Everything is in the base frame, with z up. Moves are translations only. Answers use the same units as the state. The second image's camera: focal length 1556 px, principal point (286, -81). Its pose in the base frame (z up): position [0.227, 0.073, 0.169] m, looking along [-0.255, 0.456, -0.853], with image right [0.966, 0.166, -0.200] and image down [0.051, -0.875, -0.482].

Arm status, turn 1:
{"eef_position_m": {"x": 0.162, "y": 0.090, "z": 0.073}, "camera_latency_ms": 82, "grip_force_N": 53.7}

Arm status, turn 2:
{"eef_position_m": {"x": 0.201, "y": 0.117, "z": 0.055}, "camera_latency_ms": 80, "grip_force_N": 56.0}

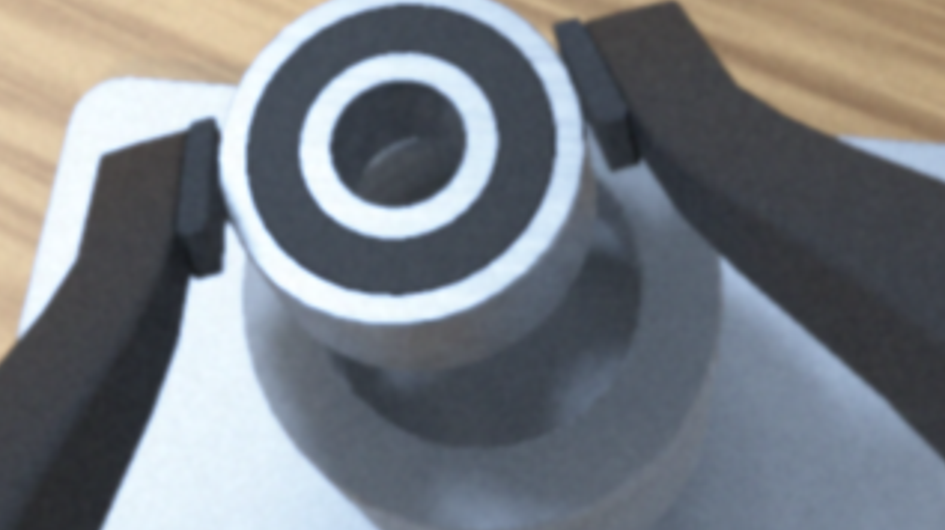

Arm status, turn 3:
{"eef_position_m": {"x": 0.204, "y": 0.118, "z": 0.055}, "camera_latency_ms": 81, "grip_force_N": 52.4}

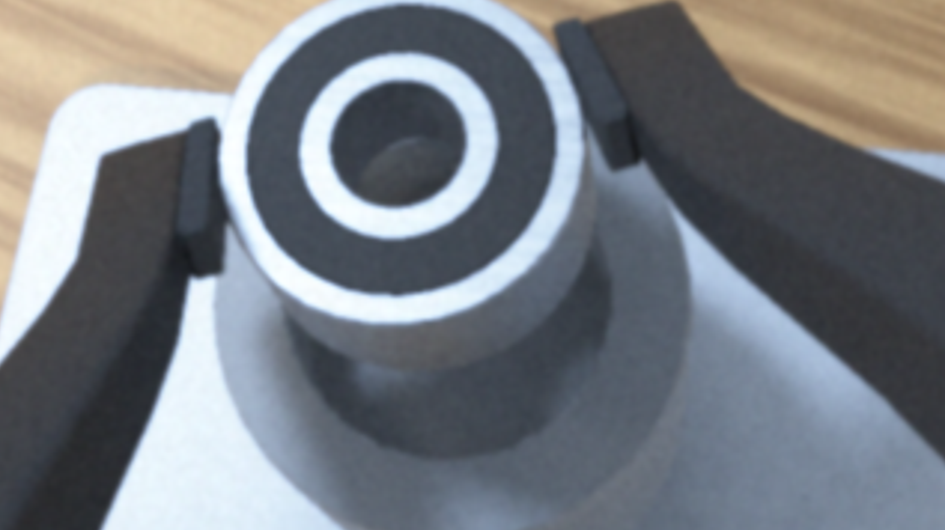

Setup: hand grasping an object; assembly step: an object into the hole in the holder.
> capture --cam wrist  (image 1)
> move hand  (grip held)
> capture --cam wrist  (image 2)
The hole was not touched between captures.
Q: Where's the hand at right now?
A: {"x": 0.204, "y": 0.118, "z": 0.055}
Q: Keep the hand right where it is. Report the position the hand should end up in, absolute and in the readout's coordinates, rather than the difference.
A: {"x": 0.204, "y": 0.118, "z": 0.055}
